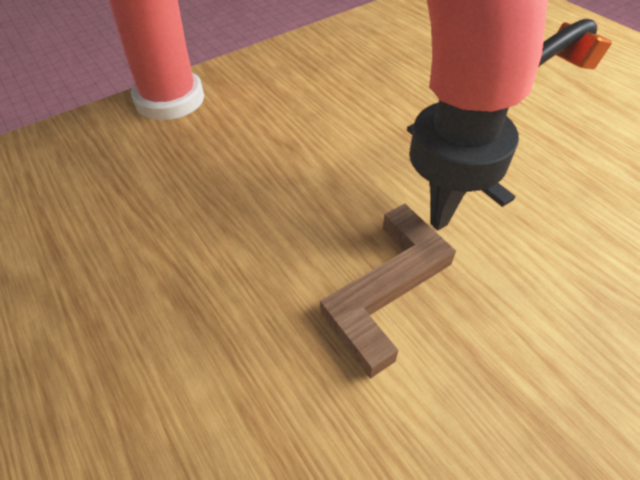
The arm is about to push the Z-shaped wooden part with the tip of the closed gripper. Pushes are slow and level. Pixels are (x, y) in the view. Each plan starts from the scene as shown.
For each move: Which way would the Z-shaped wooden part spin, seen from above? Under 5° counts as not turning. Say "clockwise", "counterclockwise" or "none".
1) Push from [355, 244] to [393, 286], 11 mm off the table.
none
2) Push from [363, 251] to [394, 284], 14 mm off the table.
none
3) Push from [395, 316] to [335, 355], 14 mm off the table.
clockwise
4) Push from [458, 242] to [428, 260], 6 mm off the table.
none
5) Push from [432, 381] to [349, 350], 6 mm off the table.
clockwise
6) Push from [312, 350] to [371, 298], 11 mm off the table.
none
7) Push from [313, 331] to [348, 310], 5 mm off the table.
none
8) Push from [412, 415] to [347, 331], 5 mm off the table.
clockwise
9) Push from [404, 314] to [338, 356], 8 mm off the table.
clockwise
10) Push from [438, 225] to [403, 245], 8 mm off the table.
counterclockwise
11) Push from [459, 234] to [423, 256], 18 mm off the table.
none
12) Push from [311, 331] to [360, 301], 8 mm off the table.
none
